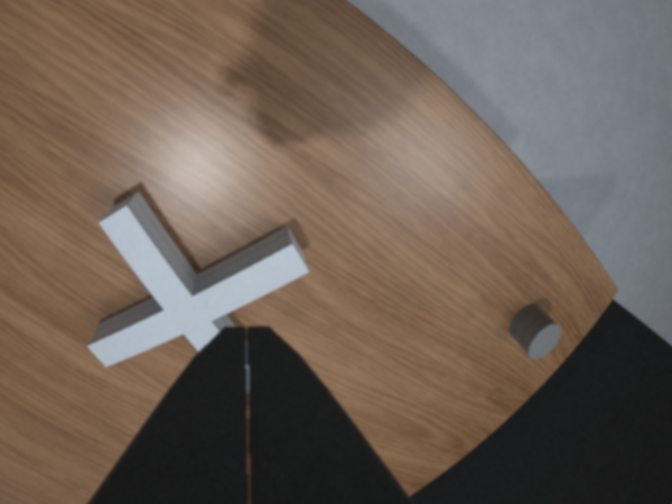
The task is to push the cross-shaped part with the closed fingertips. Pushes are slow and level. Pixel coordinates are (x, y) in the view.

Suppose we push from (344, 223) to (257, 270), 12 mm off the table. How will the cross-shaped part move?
It slides along with almost no turn.
